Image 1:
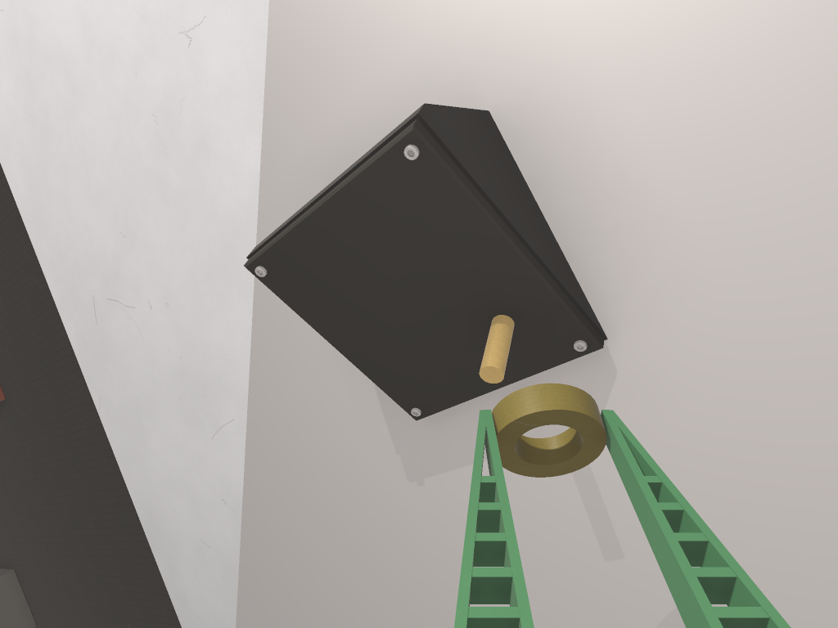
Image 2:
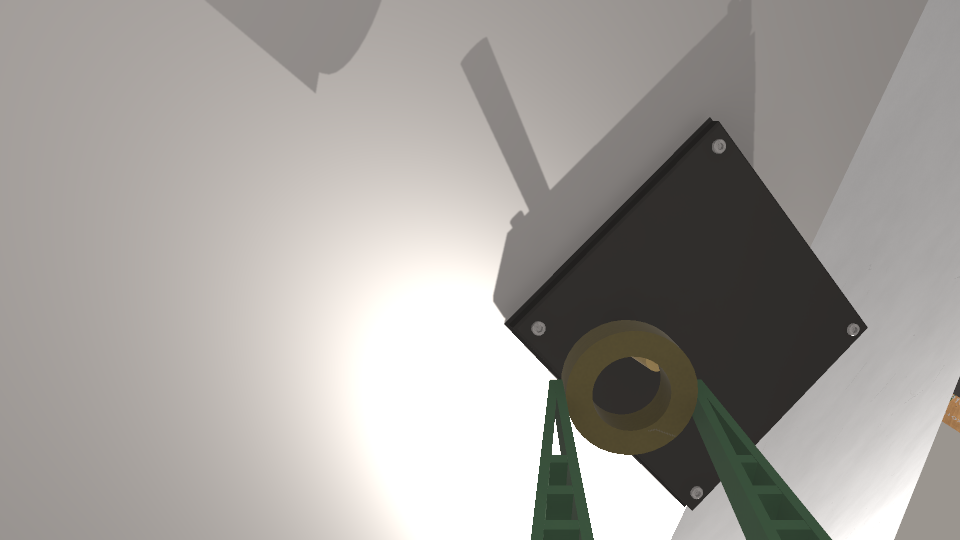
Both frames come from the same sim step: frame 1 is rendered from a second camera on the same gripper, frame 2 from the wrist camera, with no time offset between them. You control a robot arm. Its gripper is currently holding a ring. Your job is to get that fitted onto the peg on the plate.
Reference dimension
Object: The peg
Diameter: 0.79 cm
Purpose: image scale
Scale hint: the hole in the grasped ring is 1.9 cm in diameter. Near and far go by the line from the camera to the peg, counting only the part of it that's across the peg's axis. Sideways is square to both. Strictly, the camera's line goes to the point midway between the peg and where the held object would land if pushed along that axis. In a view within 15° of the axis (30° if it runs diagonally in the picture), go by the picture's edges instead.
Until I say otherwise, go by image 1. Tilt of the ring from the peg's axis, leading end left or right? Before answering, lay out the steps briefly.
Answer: Leading end at [543, 418]
10 mm back along its center line: [549, 447]
If it were straight, that would be at [539, 446]
The difference has a component of 9.3 px right
At about 3.68 px/mm, that's 9.3 / 3.68 = 2.5 mm
Its rear end leans asin(2.5 / 10) = 14° that way, so its leading end points left
So: Left
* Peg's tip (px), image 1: [491, 374]
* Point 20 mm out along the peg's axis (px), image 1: [480, 424]
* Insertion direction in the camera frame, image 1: [0.25, -0.64, 0.72]
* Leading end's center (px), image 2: [623, 379]
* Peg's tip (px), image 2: [658, 358]
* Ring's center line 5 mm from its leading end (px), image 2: [627, 387]
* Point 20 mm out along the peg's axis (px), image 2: [699, 383]
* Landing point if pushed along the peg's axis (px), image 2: [601, 362]
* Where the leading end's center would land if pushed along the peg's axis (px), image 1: [547, 385]
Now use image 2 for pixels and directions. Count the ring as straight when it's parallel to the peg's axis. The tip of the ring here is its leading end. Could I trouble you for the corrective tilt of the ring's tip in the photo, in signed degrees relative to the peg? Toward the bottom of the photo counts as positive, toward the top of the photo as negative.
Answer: +9°
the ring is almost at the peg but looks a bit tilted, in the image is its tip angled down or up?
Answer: its tip is angled up.
